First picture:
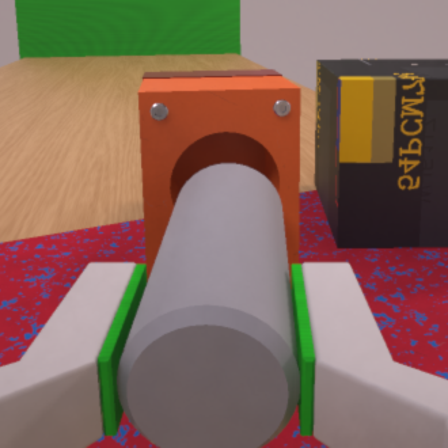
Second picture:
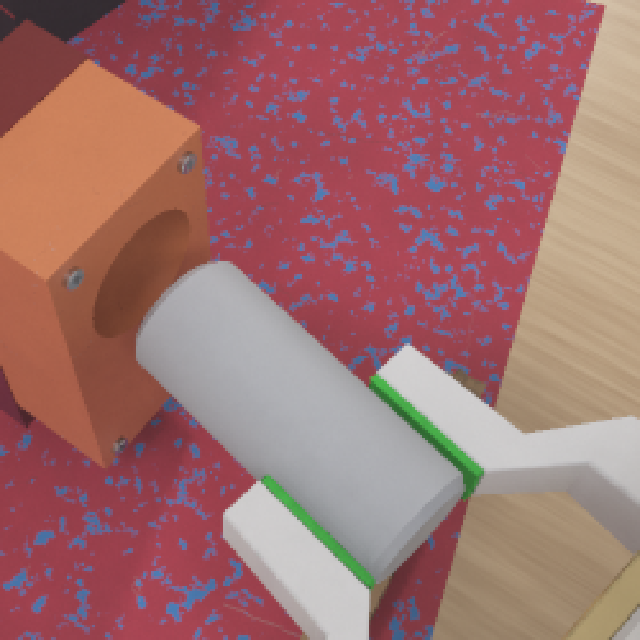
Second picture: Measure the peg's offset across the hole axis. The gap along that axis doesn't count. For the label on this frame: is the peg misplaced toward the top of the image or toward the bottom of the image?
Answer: Bottom
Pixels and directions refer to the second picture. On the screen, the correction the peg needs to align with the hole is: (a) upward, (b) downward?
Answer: (a) upward
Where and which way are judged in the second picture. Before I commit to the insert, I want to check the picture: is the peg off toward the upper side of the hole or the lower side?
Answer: It's off toward the lower side in the picture.
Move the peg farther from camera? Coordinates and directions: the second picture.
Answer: No
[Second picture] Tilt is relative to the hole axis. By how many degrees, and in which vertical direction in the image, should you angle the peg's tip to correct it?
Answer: 9° down
